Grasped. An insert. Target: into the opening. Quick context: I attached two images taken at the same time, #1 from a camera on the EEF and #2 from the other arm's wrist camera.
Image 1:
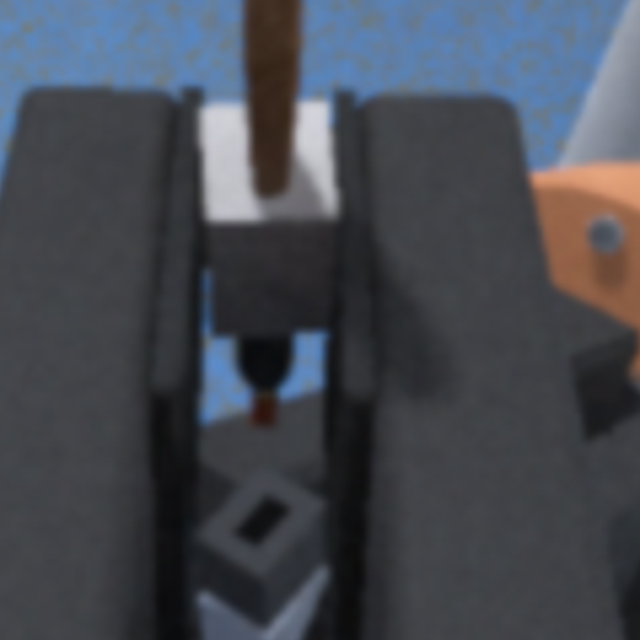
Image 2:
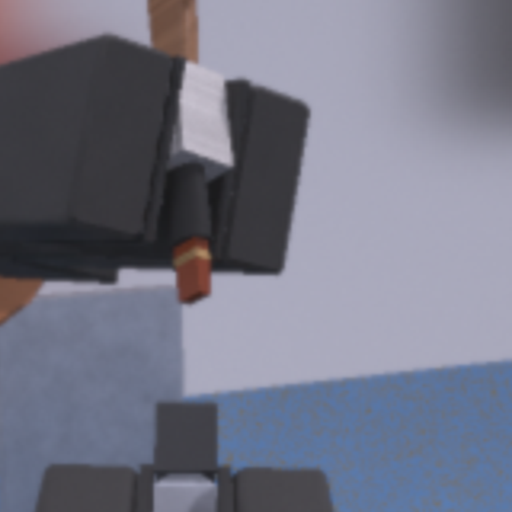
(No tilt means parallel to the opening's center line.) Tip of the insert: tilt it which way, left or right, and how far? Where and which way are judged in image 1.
2° to the right
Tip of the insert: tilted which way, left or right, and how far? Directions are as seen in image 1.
2° to the left
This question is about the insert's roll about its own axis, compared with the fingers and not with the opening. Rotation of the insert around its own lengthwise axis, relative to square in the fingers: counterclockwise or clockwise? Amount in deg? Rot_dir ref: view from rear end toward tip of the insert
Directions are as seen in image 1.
Unclear from this view: probably between 8° clockwise and 22° counterclockwise. A closer look or another angle would help.
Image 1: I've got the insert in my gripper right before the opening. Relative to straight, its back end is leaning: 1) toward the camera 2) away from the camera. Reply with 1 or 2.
1
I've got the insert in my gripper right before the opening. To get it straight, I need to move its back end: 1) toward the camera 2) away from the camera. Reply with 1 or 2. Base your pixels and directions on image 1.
2
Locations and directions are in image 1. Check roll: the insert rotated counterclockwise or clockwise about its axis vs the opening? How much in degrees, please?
Unclear from this view: probably between 22° counterclockwise and 52° counterclockwise. I'd look again from closer, or from another side.
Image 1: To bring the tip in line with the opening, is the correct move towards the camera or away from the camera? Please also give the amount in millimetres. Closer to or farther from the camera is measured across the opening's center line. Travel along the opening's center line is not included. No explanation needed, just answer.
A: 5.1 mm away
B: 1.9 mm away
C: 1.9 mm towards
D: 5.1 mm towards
C
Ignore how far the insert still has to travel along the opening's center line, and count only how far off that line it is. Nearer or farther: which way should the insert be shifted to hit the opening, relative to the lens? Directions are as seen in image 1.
Nearer
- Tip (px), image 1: (263, 405)
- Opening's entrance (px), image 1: (261, 520)
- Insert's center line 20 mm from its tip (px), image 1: (266, 248)
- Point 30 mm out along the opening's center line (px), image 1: (245, 278)
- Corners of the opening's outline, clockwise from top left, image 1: (266, 493), (291, 508), (257, 548), (231, 532)
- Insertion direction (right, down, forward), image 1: [0.02, 0.72, 0.70]
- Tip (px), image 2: (194, 298)
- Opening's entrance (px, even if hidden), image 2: (186, 411)
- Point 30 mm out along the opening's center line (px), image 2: (191, 170)
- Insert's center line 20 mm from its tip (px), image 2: (183, 146)
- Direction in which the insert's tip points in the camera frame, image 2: [0.07, 0.95, -0.29]
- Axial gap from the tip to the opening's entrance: 12.8 mm
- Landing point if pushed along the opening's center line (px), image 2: (193, 406)
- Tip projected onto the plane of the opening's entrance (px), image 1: (269, 499)
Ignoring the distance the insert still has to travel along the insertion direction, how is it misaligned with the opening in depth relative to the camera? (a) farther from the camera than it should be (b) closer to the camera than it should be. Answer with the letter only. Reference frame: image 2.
b
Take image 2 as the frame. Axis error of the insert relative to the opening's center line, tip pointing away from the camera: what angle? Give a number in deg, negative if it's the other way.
-2
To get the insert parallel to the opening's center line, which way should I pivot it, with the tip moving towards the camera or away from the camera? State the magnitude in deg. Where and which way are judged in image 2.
Away, 2°
